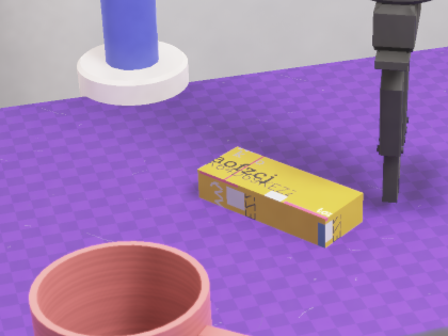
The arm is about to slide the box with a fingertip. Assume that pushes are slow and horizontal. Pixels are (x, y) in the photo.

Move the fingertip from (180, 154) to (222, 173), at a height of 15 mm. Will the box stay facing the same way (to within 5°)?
Yes.
